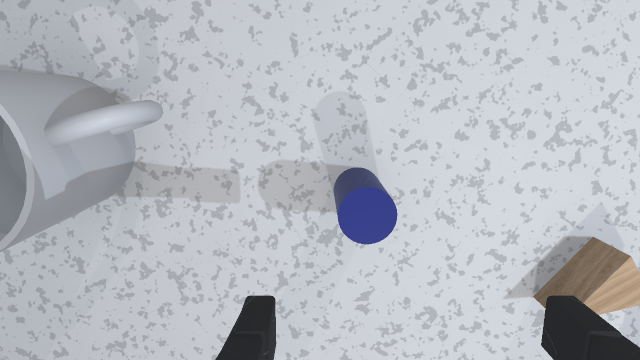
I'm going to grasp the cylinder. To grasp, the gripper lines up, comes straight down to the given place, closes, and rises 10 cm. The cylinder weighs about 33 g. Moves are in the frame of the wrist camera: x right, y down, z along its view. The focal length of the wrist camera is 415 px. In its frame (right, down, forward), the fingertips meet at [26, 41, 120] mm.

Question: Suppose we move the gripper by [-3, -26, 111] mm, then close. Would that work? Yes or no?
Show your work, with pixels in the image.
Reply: Open fingertips: [292, 206] and [430, 206]
Their height above the table: 26 mm
Way in: clear.
The fingers overlap it by 29 mm from their tips.
Width at the pads: 28 mm
Once gripped, the pads press on it head-on.
Weight: about 33 g
Center of mass: [361, 201], 4 mm horizontally from the middle of where it's gripped
The pads can hold that.
Answer: Yes

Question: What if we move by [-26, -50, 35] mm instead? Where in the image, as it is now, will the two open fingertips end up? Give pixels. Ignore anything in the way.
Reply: [215, 153] and [422, 154]

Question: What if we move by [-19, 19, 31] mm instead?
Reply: [232, 345] and [444, 345]

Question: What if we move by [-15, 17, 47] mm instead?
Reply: [252, 323] and [444, 323]
